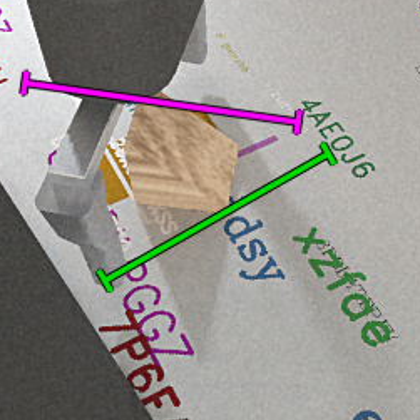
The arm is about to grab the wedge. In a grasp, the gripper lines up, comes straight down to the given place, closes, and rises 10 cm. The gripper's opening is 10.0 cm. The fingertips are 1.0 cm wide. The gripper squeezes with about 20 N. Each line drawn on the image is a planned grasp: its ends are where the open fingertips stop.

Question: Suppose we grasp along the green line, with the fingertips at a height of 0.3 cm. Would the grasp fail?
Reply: Yes
